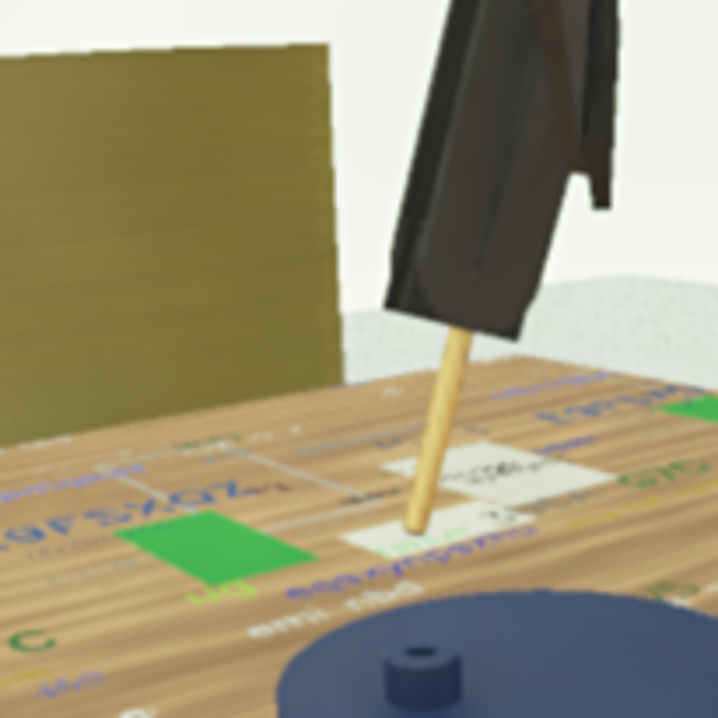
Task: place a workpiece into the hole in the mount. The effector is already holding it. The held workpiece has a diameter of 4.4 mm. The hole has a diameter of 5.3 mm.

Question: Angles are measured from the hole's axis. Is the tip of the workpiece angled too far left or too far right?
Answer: Too far left
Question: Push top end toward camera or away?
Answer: toward
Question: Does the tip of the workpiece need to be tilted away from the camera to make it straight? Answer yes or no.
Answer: yes
